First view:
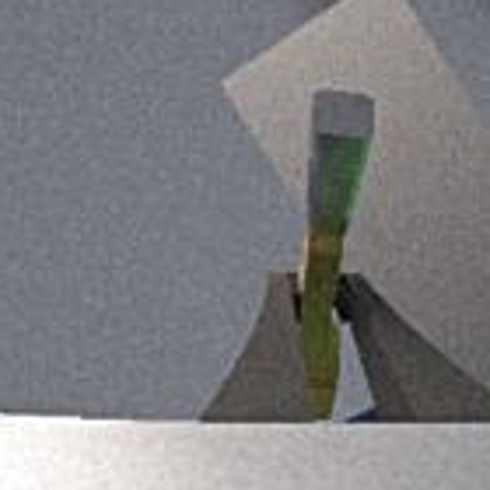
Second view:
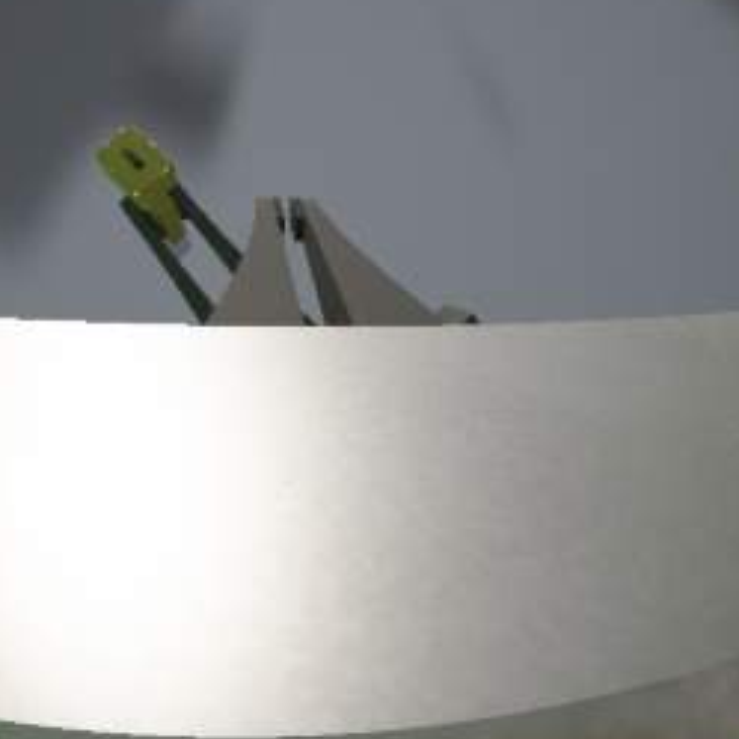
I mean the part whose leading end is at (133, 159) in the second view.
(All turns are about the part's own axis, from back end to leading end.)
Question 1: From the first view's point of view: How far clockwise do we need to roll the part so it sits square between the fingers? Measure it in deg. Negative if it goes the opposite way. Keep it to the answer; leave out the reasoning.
-6
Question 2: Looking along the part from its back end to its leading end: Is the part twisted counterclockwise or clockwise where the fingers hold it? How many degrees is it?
clockwise, 6°
